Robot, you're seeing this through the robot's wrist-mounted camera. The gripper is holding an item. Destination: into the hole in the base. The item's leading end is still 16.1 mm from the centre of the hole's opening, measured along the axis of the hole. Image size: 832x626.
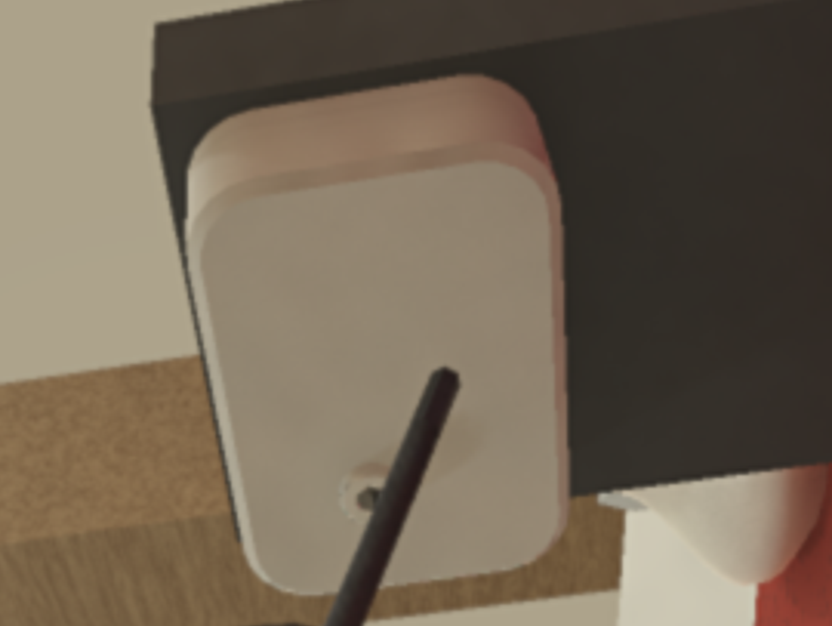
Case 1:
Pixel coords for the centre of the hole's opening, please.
(372, 500)
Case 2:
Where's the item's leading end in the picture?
(446, 378)
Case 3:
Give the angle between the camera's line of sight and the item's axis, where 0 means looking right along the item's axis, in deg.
40°
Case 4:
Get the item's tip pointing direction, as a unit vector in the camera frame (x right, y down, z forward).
[0.34, -0.73, 0.60]
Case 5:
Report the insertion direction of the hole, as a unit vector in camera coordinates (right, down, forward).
[0.00, -0.70, 0.72]
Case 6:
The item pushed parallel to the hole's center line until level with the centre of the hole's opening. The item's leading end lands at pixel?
(433, 304)
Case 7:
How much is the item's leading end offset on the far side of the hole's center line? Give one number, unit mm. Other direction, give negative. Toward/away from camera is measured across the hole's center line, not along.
-28.1
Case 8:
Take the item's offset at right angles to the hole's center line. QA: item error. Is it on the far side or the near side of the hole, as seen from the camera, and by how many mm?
Near side, 28.1 mm
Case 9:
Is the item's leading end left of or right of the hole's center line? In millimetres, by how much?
Right, 11.2 mm
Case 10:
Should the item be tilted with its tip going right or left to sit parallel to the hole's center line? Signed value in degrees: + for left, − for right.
+21
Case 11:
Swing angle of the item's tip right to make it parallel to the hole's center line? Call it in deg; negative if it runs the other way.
-21
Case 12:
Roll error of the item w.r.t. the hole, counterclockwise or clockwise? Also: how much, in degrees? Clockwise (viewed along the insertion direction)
Can't tell exactly from this view: somewhere between 4° clockwise and 28° counterclockwise. I'd look again from closer, or from another side.
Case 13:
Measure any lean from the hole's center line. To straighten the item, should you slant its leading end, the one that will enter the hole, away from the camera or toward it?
away
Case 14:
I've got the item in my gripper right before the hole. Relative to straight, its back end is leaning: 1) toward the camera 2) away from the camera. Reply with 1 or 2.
2
